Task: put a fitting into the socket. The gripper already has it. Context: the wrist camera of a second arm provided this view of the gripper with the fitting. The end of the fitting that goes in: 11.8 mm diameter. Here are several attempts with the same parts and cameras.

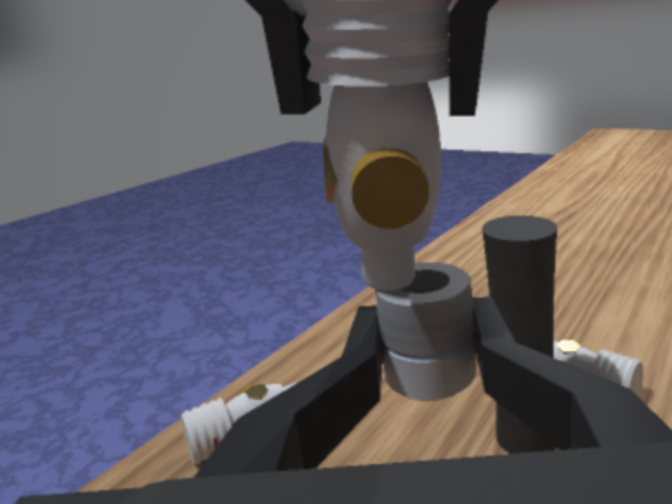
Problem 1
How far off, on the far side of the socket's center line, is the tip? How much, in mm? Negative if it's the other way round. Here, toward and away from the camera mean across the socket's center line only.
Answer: 1.9

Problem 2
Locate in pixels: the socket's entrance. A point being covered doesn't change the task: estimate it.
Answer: (422, 281)

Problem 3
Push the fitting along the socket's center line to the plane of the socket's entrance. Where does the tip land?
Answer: (389, 280)

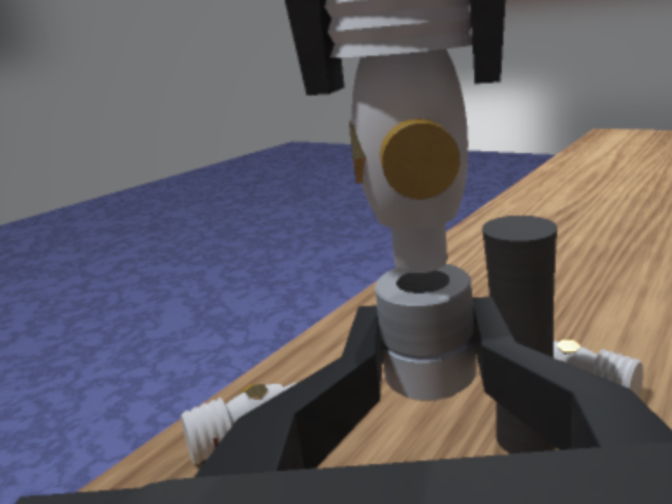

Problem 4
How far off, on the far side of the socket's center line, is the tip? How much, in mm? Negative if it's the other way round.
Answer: 0.0

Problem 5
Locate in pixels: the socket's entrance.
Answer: (422, 281)

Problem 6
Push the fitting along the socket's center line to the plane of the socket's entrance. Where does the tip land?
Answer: (422, 281)

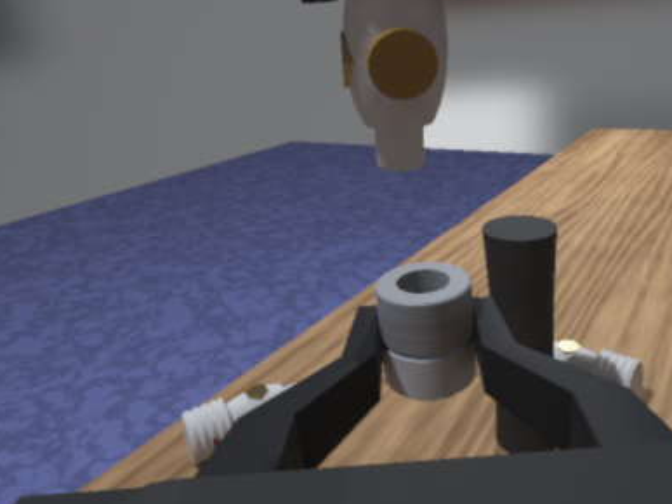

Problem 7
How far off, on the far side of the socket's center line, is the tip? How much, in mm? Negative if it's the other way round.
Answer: 19.1

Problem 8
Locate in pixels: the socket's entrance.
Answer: (422, 281)

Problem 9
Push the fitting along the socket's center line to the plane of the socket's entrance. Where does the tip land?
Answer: (408, 249)

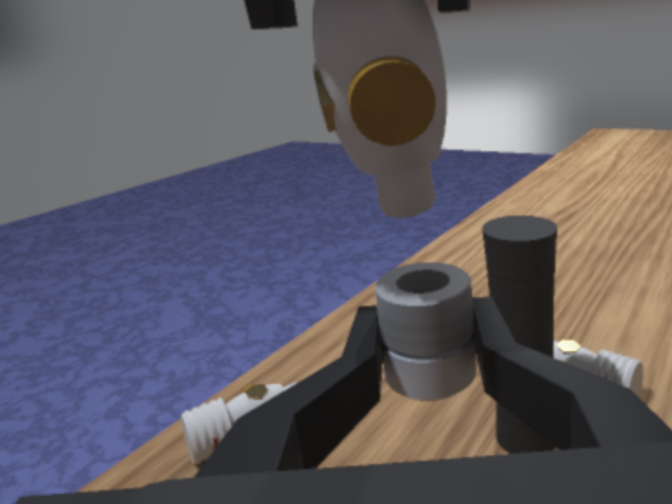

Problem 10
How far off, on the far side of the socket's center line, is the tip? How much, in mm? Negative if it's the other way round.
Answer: -2.5

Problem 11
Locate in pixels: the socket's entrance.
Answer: (422, 281)

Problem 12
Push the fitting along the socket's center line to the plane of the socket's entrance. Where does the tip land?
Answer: (415, 286)

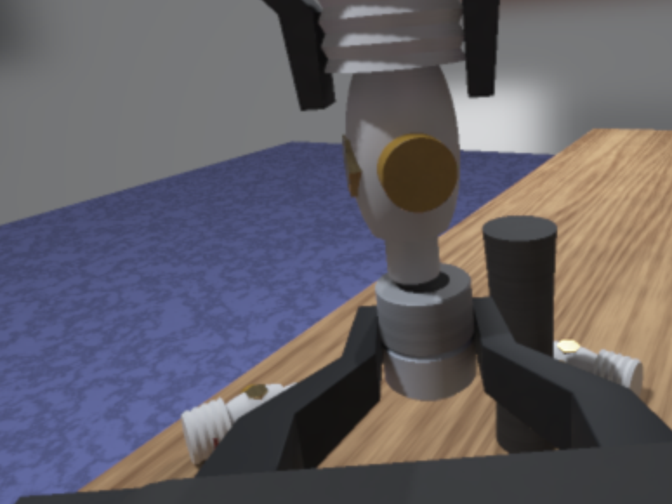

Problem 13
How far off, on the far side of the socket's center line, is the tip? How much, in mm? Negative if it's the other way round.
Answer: 0.9

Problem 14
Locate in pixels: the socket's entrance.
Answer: (422, 281)

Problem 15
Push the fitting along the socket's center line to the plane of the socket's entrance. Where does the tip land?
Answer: (415, 280)

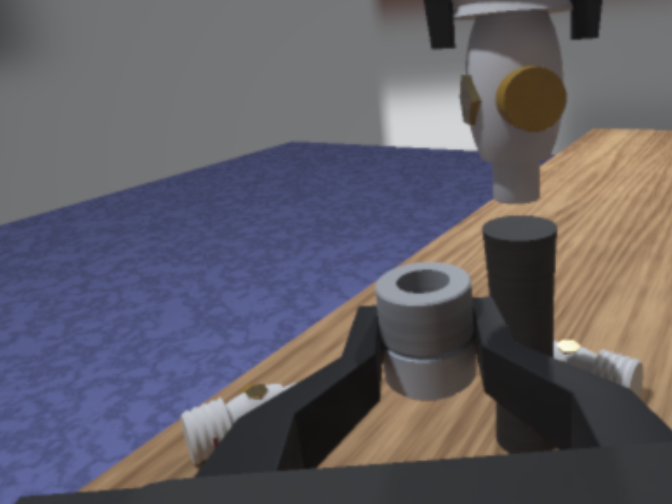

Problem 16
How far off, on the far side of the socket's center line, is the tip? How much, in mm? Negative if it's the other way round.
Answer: 25.3

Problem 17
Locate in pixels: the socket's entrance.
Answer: (422, 281)

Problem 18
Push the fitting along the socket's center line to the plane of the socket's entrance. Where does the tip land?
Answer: (518, 235)

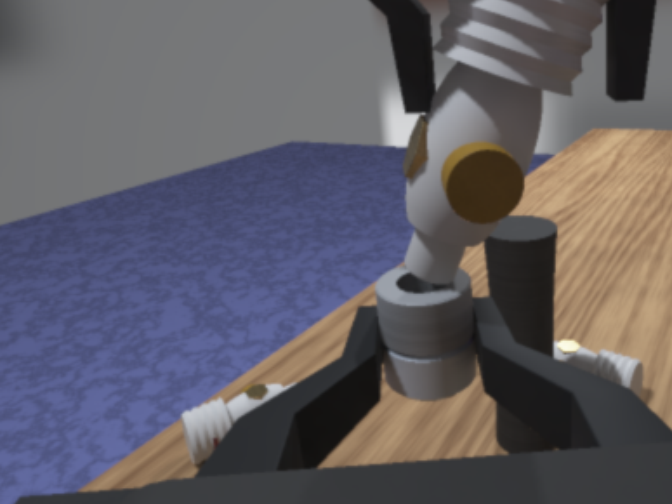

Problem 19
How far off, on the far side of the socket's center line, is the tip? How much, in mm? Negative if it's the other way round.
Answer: -0.2

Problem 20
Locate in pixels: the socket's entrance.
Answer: (422, 281)

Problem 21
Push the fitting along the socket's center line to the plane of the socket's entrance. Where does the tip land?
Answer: (429, 280)
